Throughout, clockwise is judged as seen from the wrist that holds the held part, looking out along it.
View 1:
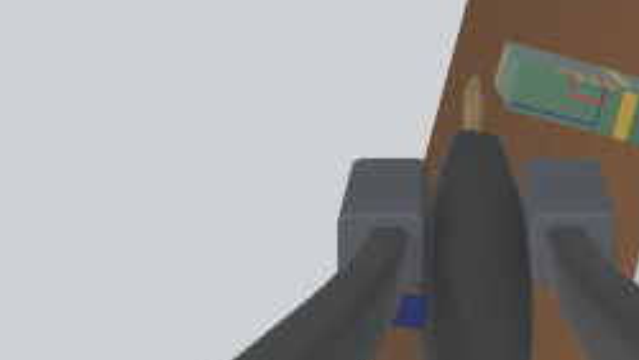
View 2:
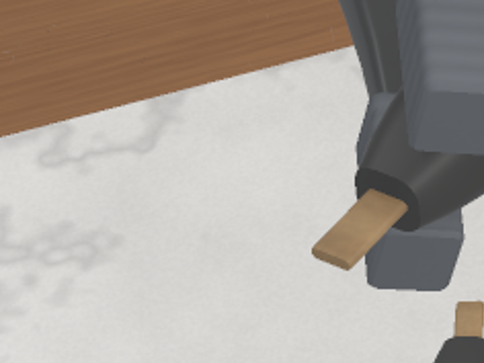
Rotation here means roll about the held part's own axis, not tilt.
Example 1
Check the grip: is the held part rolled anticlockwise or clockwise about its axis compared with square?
Clockwise
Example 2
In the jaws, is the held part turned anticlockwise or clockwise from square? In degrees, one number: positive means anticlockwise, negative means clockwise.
-17.1
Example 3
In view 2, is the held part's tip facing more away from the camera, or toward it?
Toward
